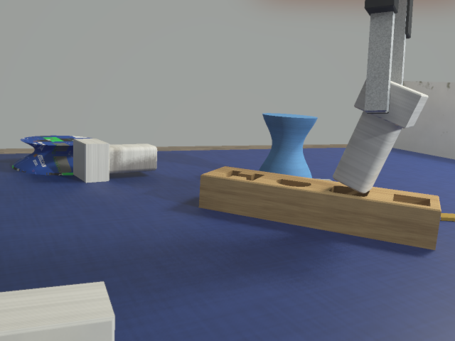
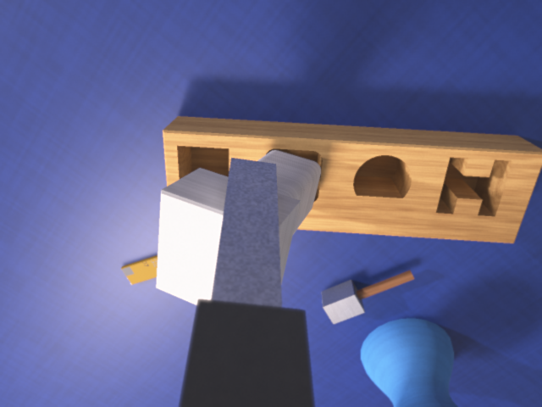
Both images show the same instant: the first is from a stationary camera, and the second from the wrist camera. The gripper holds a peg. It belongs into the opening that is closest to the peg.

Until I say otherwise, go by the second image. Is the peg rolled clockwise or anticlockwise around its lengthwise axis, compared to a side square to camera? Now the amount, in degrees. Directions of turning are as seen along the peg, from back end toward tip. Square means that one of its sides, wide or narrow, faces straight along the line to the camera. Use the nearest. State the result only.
Anticlockwise, 30 degrees
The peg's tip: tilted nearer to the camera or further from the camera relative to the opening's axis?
Further
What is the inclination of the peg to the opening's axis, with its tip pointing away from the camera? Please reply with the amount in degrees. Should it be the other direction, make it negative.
+3
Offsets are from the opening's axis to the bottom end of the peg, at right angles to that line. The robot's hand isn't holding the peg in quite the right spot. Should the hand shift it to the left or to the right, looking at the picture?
It should shift it to the right.
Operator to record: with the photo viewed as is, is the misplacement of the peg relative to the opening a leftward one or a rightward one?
Leftward
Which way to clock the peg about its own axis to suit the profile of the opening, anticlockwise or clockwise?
Anticlockwise
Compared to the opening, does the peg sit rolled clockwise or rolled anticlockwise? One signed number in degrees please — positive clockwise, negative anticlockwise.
+7
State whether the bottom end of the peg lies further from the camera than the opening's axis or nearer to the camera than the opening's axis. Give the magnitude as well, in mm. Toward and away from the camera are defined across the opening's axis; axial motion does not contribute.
0 mm
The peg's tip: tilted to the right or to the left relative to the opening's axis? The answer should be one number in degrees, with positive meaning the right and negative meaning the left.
+18
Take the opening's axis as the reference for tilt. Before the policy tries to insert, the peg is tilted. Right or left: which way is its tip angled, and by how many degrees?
Right, 18 degrees
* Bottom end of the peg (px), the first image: (351, 183)
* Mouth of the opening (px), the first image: (349, 190)
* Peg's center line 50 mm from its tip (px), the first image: (376, 132)
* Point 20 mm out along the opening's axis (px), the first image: (352, 168)
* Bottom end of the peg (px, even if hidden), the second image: (290, 181)
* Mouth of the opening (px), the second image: (292, 176)
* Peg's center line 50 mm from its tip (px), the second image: (255, 216)
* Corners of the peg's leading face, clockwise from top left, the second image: (271, 149), (321, 164), (309, 212), (262, 196)
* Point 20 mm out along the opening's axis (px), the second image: (292, 191)
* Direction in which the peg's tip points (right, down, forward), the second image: [0.36, -0.37, 0.86]
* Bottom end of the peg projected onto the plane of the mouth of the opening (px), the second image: (290, 176)
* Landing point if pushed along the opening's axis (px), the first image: (350, 191)
